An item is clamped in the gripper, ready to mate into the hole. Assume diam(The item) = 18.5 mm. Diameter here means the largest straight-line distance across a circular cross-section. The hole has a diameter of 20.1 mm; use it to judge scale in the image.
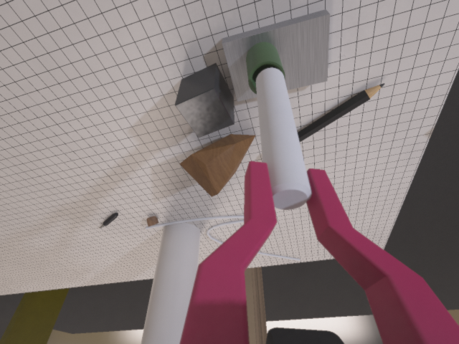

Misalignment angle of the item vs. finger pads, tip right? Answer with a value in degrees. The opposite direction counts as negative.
1.4
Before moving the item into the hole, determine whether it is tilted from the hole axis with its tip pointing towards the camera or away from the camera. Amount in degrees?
0.8° towards
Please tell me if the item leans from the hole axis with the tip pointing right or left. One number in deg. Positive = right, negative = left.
2.0
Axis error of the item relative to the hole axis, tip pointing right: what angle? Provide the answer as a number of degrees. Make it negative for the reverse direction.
2.0
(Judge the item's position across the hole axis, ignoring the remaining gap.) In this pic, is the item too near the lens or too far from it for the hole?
Too near
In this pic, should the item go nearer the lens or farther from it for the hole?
Farther
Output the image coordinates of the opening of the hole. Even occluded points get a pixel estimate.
(266, 79)
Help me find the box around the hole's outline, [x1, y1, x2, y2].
[252, 65, 281, 92]
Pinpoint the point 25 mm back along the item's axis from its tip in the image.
(273, 101)
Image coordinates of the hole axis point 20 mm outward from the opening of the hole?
(269, 95)
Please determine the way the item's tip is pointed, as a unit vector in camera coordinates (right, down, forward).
[0.03, -0.76, 0.65]
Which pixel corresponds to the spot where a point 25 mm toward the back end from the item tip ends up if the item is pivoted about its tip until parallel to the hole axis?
(274, 100)
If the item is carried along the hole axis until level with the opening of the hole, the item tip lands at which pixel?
(268, 74)
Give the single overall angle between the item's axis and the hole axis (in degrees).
2.1
